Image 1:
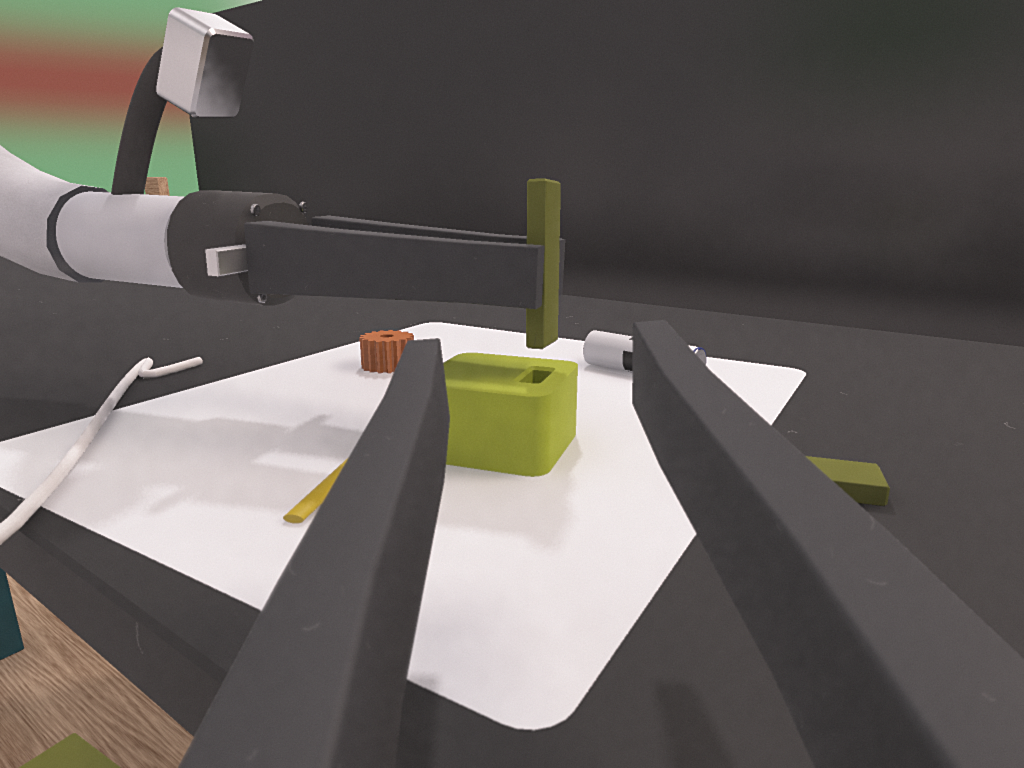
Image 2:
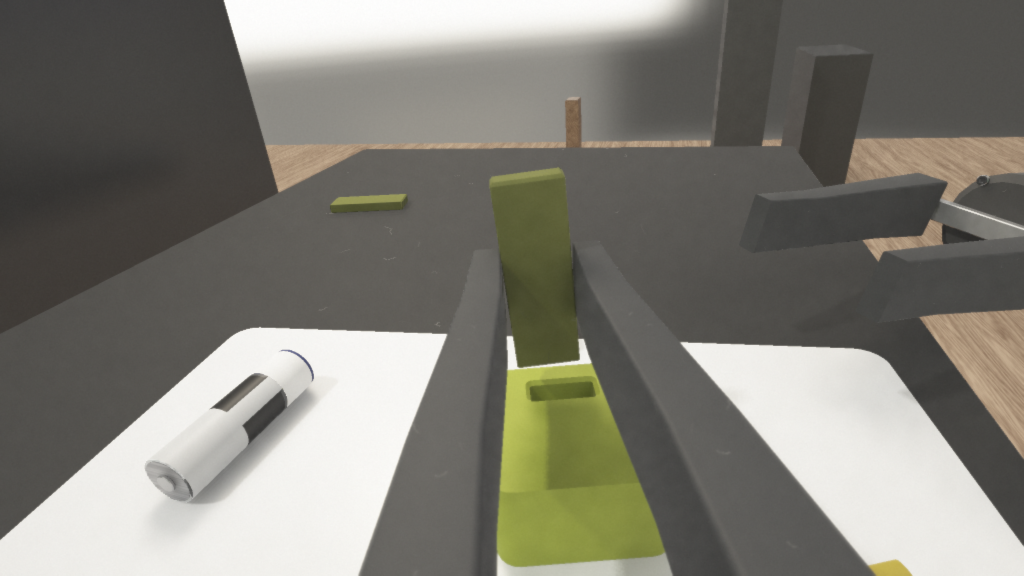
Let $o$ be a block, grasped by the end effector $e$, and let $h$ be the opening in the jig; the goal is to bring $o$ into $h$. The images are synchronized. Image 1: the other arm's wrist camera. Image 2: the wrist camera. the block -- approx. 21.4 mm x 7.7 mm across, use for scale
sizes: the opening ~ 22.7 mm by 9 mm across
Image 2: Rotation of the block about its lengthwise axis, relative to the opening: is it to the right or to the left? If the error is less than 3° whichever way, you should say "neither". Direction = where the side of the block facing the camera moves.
neither
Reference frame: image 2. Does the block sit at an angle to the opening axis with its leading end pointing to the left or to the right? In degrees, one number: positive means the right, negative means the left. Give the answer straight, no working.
3
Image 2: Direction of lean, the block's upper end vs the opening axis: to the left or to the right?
Left
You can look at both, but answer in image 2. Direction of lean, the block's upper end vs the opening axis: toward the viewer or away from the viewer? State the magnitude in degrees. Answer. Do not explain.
Toward, 1°
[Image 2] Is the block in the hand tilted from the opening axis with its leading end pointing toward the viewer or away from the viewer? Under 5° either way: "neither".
neither
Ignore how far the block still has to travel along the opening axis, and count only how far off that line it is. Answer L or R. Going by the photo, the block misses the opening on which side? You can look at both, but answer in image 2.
L
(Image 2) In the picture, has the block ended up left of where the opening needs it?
Yes
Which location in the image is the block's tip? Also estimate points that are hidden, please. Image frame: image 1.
x=542, y=344
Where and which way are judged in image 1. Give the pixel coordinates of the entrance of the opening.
x=535, y=374
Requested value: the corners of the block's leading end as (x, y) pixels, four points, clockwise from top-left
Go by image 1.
x=527, y=348, x=541, y=340, x=556, y=341, x=542, y=349
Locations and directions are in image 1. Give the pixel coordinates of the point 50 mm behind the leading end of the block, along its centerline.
x=543, y=220
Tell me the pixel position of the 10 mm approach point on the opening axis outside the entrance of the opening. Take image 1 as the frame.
x=535, y=350
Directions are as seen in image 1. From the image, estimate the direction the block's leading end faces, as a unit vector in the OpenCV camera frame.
[0.00, 0.97, 0.23]
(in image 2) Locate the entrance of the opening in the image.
x=562, y=388
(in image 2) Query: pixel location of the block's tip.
x=548, y=359
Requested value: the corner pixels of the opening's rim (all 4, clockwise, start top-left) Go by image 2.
x=529, y=383, x=592, y=378, x=596, y=393, x=530, y=399
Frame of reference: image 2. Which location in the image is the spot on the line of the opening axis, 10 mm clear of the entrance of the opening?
x=561, y=365
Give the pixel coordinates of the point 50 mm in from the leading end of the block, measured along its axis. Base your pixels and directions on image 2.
x=532, y=225
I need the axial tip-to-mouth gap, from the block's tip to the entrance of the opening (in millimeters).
11.6 mm
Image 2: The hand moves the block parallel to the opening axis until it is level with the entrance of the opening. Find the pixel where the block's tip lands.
x=549, y=386
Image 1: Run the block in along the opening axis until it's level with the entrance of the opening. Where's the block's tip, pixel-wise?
x=541, y=372
